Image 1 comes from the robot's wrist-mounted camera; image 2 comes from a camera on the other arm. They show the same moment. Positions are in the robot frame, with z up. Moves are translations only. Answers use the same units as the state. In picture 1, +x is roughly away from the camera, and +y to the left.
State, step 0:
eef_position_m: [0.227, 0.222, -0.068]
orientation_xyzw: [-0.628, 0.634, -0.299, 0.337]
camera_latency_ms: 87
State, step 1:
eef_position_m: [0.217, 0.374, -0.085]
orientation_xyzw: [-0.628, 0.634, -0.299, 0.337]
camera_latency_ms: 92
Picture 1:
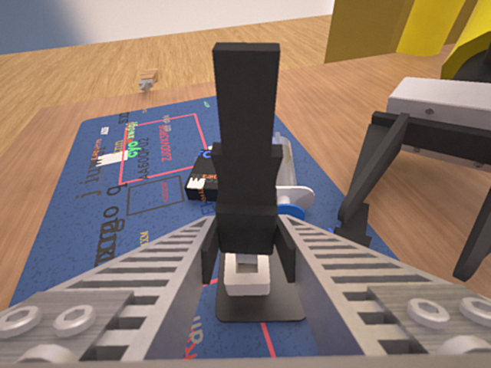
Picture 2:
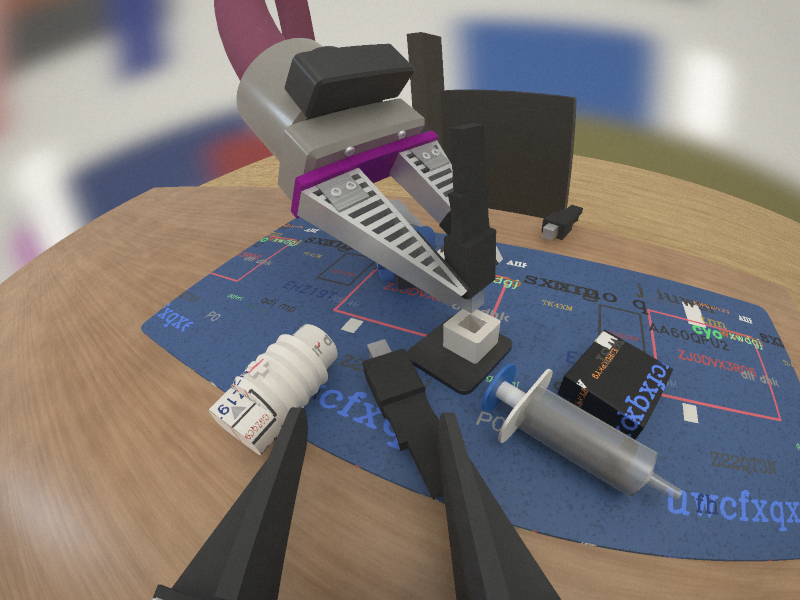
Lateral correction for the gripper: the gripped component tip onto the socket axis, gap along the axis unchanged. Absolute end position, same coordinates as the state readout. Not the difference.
[0.218, 0.375, -0.085]

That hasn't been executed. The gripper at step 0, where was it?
[0.227, 0.222, -0.068]

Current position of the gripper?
[0.217, 0.374, -0.085]
